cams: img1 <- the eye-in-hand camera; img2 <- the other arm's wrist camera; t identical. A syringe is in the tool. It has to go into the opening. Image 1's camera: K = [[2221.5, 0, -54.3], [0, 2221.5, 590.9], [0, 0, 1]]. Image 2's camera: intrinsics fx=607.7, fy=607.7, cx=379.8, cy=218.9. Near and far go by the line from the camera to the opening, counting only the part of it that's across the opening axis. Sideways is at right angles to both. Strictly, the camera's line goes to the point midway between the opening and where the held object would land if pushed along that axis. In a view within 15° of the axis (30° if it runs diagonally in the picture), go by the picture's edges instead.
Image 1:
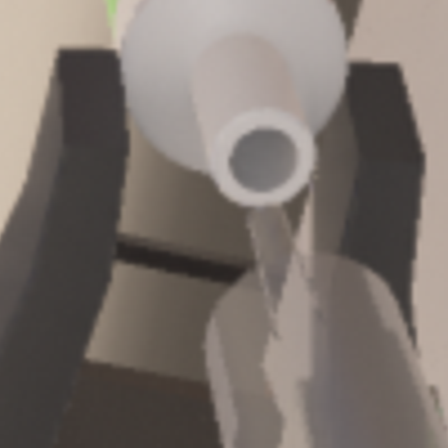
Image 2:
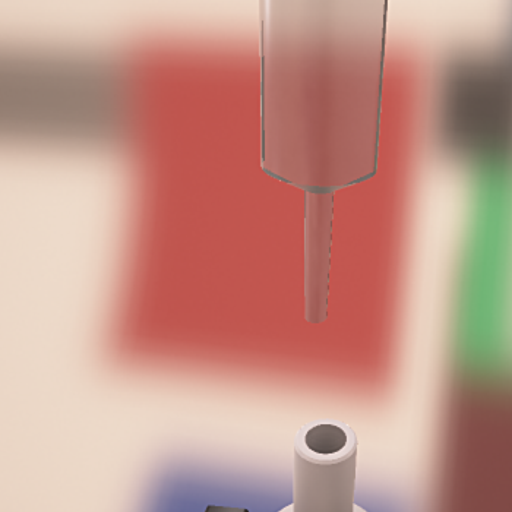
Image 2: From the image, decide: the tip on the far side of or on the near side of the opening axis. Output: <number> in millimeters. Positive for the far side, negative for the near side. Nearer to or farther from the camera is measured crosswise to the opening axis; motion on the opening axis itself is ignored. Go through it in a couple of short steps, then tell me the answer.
Image 2: tip at (315, 317), opening at (325, 438)
Image 1: tip at (267, 218), opening at (263, 160)
Let g be the gap along the axis, d the offset away from image 2's camera, and s the offset to the right in image 2
s ≈ -2.1 mm
In image 2 it looks 16.3 mm out along the axis: 0.74 g + 0.67 d + 0.01 s = 16.3
In image 1 it looks 4.7 mm out along the axis: 0.4 g - 0.88 d + 0.27 s = 4.7
Solving: g = 19.5 mm, d = 2.9 mm
Final answer: 2.9

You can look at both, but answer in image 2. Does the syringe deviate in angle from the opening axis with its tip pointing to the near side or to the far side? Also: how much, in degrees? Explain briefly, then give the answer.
Tip at (315, 317)
30 mm back along its center line: (321, 109)
If it were straight, that would be at (321, 109)
The difference has a component of 0.4 px to the near side
At about 1.75 px/mm, that's 0.4 / 1.75 = 0.2 mm
Its rear end leans asin(0.2 / 30) = 0° that way
Final answer: 0°
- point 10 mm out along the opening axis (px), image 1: (277, 204)
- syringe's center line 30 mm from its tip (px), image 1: (317, 390)
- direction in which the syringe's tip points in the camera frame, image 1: [0.00, -0.55, 0.83]
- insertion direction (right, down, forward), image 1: [0.00, -0.55, 0.84]
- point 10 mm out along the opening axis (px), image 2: (327, 384)
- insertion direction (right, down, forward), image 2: [-0.06, 0.92, 0.38]
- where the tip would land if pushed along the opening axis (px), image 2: (312, 425)
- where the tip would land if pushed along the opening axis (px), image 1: (241, 131)
